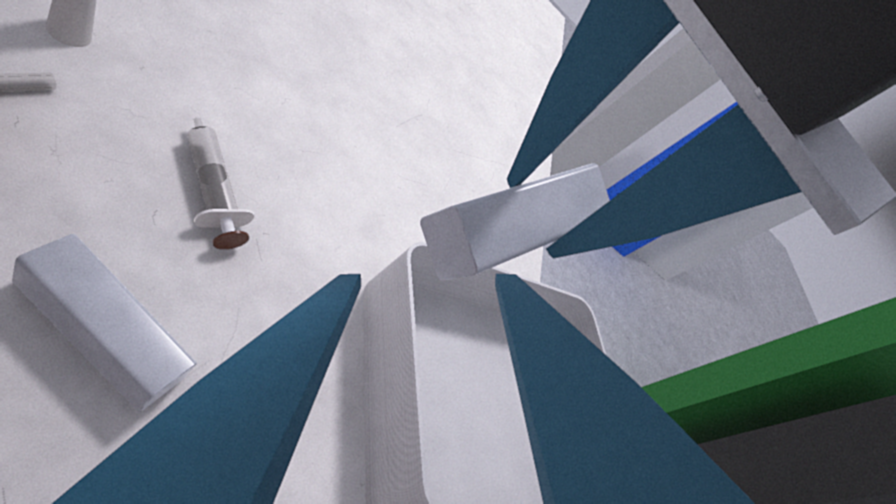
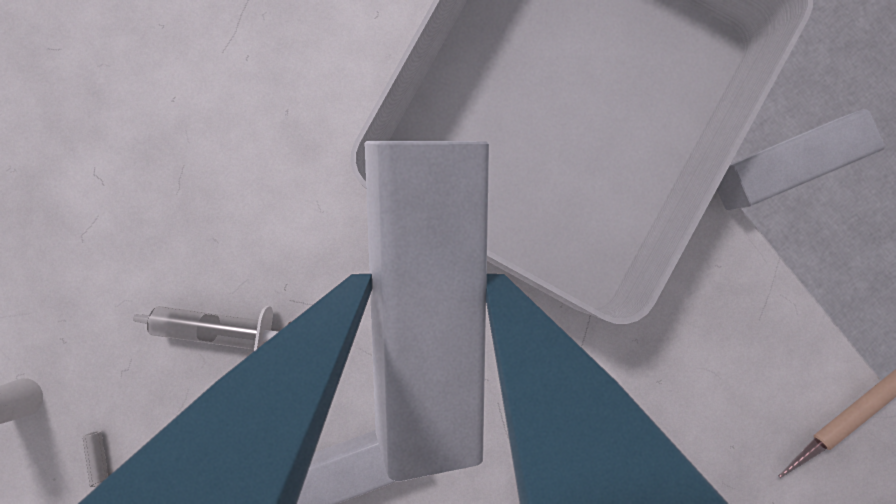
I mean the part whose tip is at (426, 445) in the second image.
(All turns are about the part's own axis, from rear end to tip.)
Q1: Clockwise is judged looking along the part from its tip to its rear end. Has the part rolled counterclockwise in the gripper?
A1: No
